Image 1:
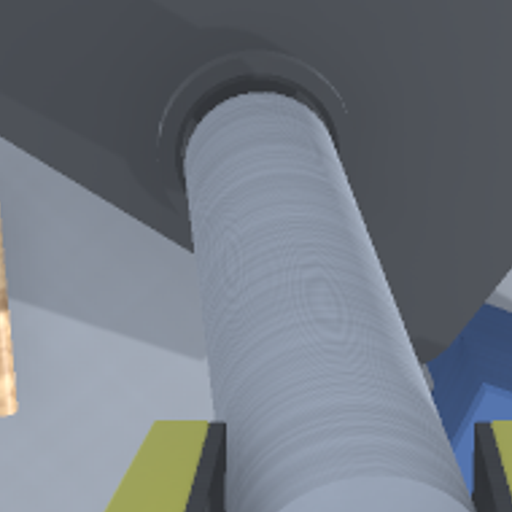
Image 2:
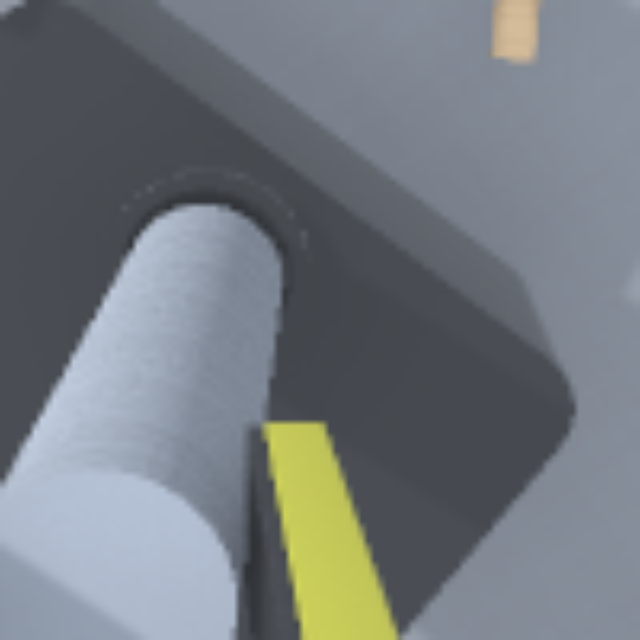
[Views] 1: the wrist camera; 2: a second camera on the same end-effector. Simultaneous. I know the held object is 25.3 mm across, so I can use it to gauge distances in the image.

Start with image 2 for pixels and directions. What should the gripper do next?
It's lined up and straight, so guide it straight in.
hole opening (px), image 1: (257, 156)
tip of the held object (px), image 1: (260, 167)
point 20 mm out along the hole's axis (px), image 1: (268, 197)
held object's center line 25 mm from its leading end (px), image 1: (274, 223)
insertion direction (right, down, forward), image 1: [-0.14, -0.52, 0.84]
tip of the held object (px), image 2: (204, 281)
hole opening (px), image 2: (207, 273)
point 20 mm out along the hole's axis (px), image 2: (196, 305)
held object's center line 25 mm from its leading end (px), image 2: (190, 323)
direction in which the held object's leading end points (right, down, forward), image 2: [0.05, -0.19, 0.98]
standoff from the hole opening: 6 mm
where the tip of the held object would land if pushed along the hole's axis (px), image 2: (207, 273)
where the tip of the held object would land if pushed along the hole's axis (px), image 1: (257, 156)
